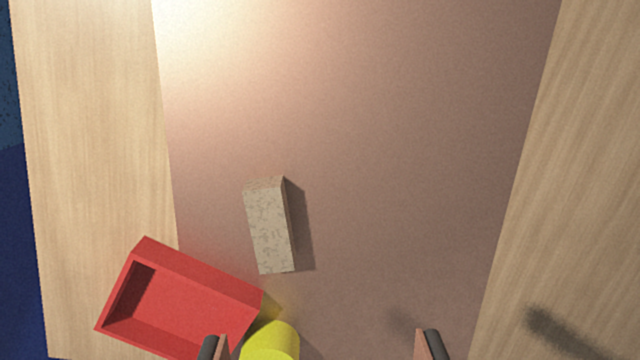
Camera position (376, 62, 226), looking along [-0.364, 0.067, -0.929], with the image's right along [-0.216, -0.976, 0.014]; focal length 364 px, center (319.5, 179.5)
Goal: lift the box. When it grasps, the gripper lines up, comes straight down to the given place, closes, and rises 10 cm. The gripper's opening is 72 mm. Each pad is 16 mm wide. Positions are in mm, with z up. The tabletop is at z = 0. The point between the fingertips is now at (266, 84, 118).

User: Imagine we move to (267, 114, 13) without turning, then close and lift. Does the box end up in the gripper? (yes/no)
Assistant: yes

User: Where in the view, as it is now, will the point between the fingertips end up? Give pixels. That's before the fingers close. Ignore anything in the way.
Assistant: (273, 226)

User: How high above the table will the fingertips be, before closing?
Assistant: 13 mm
